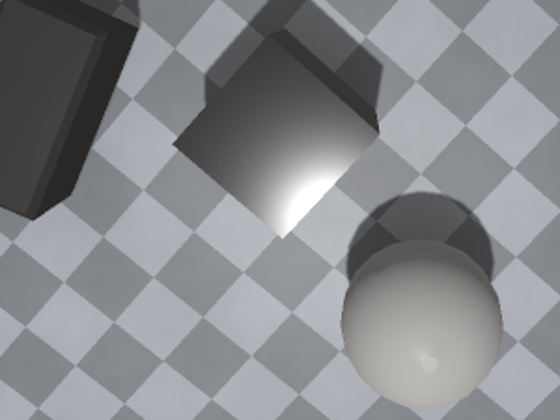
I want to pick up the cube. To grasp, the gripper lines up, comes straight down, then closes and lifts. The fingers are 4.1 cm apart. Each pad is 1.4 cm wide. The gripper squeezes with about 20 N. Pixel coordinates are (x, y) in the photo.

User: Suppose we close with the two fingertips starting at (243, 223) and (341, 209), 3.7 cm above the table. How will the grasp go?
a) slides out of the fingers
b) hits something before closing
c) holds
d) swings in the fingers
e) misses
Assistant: a
